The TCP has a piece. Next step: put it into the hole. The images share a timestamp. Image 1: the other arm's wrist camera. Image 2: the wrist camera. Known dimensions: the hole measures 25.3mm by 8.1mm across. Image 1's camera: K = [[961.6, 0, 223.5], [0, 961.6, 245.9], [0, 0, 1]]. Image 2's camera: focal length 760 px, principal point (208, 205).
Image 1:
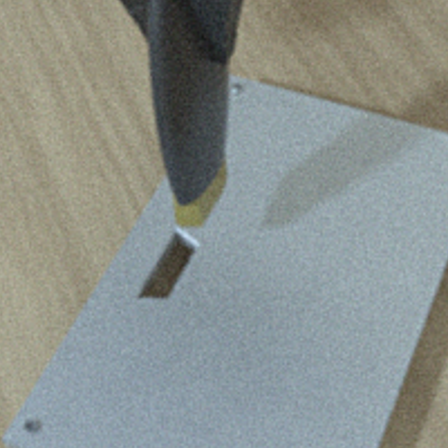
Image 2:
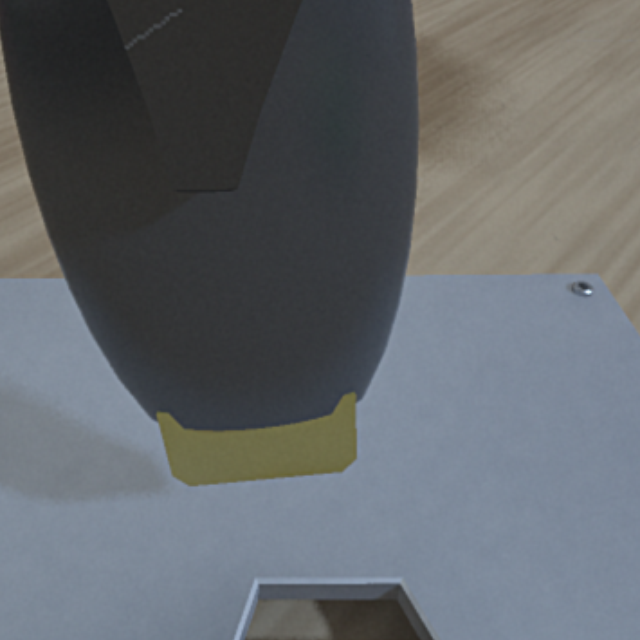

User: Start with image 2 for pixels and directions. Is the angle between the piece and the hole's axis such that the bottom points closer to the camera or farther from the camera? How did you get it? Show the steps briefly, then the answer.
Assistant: Bottom at (264, 461)
30 mm back along its center line: (239, 284)
If it were straight, that would be at (269, 273)
The difference has a component of 12.4 px closer to the camera
At about 5.99 px/mm, that's 12.4 / 5.99 = 2.1 mm
Its back end leans asin(2.1 / 30) = 4° that way, so its bottom points farther from the camera
So: farther
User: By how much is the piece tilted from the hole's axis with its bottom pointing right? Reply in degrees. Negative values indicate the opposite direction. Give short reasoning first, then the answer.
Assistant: Bottom at (264, 461)
30 mm back along its center line: (239, 284)
If it were straight, that would be at (269, 273)
The difference has a component of 27.9 px left
At about 9.53 px/mm, that's 27.9 / 9.53 = 2.9 mm
Its back end leans asin(2.9 / 30) = 6° that way, so its bottom points right
So: 6
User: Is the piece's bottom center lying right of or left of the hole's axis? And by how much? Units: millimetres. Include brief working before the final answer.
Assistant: Bottom at (264, 461), hole at (333, 610)
Gap along the axis ≈ 19.8 mm
Pushed straight in, it lands at (261, 554)
Its miss has a component of 75.9 px left
Scale that way ≈ 7.44 px/mm
Offset = 75.9 / 7.44 = 10.2 mm
So: left, 10.2 mm
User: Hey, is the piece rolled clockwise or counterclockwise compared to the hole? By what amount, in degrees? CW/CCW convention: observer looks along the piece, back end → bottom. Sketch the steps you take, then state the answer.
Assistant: Across its bottom, its midline runs from (192, 468) to (336, 454)
Matched to the hole, that would run from (192, 466) to (337, 456)
So it's rolled about 2° counterclockwise
So: counterclockwise, 2°
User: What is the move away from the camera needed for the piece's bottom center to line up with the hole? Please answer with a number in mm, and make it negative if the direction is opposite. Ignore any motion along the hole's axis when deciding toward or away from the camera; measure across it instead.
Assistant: -6.5
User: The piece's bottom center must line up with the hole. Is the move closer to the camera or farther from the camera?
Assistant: closer
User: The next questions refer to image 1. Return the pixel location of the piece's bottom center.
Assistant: (204, 206)
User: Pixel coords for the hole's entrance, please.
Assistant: (170, 266)
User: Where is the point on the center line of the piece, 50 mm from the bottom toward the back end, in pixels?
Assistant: (190, 49)
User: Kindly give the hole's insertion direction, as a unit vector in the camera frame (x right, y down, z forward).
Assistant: [0.05, 0.60, 0.80]
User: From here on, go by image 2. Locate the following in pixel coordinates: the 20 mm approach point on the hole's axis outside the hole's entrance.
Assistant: (345, 515)
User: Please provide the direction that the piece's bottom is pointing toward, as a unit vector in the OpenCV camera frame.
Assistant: [0.13, 0.81, 0.58]
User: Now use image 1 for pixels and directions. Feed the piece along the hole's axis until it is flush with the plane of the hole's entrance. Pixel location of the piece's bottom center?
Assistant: (209, 250)
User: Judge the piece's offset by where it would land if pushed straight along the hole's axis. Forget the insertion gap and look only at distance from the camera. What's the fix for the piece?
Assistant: Move it toward the camera.
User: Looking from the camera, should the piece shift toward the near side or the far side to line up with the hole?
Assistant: Near side
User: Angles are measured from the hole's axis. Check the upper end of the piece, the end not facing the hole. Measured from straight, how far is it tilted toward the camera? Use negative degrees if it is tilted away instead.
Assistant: -7°
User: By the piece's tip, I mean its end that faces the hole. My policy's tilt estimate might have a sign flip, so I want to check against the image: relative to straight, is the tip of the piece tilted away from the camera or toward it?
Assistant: The tip is tilted toward the camera.
